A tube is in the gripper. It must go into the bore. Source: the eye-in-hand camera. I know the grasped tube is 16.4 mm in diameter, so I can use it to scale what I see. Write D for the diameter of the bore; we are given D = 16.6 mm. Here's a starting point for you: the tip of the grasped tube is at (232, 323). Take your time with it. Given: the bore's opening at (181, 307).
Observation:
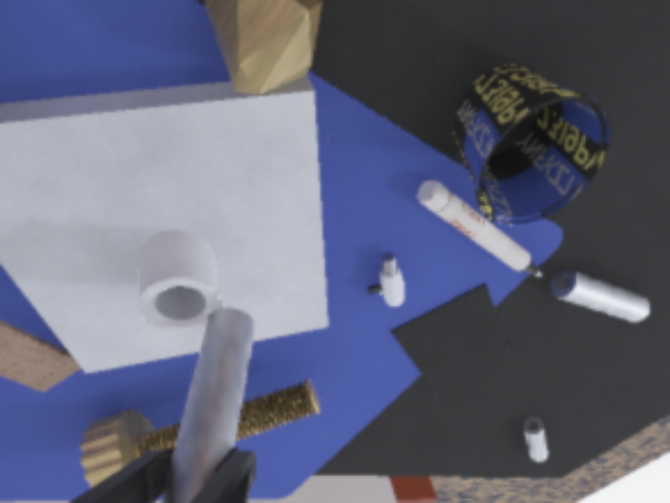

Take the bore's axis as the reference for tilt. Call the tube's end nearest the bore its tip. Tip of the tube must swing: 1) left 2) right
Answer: 1

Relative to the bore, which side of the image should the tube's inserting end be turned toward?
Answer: Left

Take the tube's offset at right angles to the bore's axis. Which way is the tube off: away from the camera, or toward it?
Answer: away

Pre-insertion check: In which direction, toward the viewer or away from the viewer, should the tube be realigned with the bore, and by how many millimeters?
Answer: Toward the viewer, 5.1 mm
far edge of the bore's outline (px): (183, 323)
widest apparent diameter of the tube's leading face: 48 px
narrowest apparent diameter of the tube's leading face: 29 px
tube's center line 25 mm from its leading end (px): (219, 381)
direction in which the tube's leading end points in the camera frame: [0.00, -0.80, 0.60]
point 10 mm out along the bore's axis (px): (182, 328)
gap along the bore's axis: 4.5 mm
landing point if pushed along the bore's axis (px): (230, 313)
